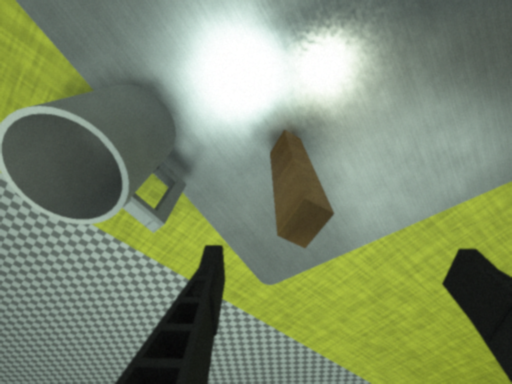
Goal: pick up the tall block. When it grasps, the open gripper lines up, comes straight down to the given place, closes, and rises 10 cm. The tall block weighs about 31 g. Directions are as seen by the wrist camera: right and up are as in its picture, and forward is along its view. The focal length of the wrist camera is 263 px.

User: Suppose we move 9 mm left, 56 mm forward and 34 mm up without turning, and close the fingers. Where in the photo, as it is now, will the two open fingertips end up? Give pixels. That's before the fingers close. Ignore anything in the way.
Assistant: (220, 184) and (367, 185)

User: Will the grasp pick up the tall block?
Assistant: Yes.

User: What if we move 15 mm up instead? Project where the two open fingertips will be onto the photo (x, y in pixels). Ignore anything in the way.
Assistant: (224, 226) and (448, 229)

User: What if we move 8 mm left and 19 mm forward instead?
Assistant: (212, 252) and (402, 255)

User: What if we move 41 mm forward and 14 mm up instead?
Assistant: (233, 218) and (395, 220)
